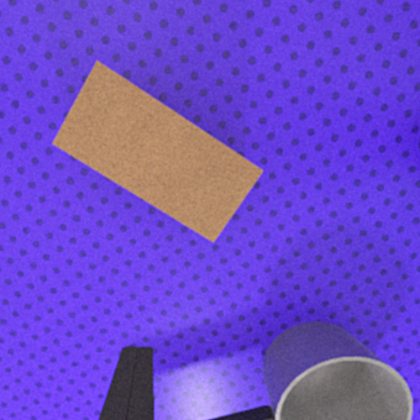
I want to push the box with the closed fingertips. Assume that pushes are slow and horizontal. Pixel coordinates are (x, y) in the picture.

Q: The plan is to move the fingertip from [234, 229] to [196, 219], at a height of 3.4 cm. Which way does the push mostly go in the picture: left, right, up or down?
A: left

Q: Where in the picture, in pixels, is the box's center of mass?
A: [160, 155]

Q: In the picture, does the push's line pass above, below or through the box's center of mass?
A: Below it

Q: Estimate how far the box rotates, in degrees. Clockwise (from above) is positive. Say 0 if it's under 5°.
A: 10
